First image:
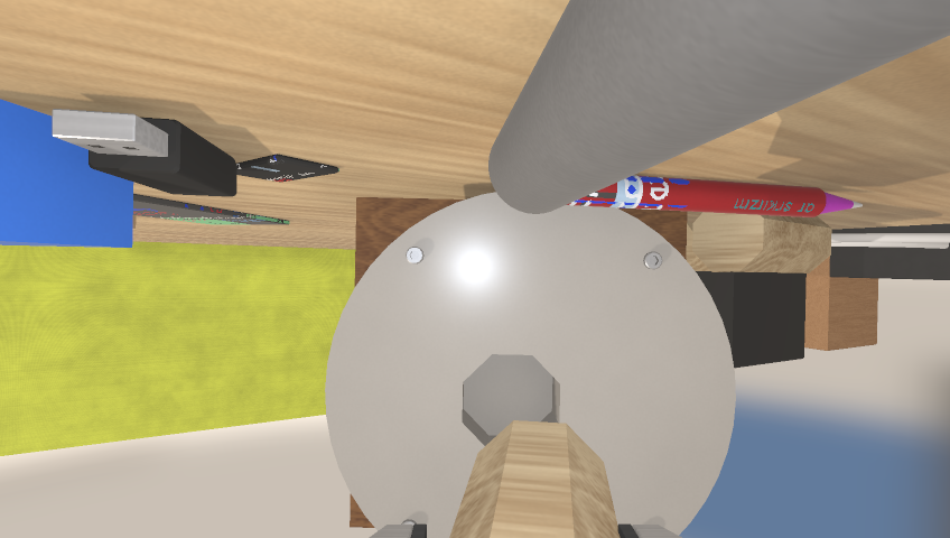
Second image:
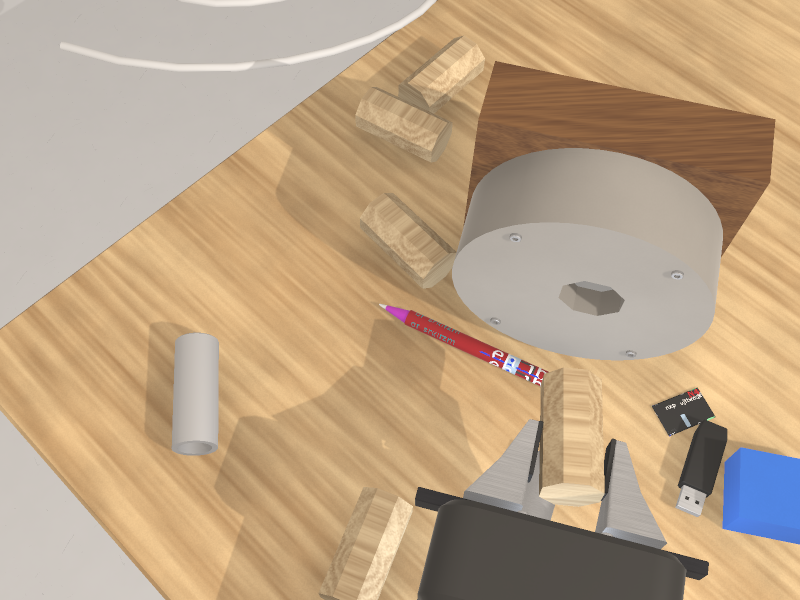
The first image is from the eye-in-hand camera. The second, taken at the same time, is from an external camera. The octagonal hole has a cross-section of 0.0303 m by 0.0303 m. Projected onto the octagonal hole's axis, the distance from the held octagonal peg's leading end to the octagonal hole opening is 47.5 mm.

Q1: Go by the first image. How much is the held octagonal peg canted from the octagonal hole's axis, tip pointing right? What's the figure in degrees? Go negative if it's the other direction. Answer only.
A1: 10
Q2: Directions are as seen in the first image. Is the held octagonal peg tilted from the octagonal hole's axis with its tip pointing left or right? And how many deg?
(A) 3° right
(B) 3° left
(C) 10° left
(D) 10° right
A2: D
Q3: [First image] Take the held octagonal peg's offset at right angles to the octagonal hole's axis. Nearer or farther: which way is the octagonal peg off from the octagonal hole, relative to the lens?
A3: Farther
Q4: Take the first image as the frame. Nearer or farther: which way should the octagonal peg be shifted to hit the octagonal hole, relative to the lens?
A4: Nearer
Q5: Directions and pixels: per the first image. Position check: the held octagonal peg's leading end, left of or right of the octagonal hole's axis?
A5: right
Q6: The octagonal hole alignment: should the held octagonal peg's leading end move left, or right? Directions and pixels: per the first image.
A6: left
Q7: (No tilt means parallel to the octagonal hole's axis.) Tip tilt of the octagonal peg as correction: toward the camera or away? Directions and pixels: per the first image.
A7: As correction, the tip should be tilted 2° away from the camera.
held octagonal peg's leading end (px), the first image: [539, 482]
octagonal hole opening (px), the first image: [511, 403]
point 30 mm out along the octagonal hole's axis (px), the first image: [520, 438]
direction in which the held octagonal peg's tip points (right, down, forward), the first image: [0.16, -0.08, 0.98]
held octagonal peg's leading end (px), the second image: [570, 381]
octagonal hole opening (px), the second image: [591, 298]
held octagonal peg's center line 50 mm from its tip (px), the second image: [571, 484]
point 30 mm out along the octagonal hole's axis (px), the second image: [581, 352]
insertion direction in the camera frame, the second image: [0.26, -0.85, 0.46]
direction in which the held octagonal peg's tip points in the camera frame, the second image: [0.10, -0.84, 0.54]
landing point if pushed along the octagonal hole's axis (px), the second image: [587, 294]
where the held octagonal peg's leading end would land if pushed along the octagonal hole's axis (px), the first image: [518, 413]
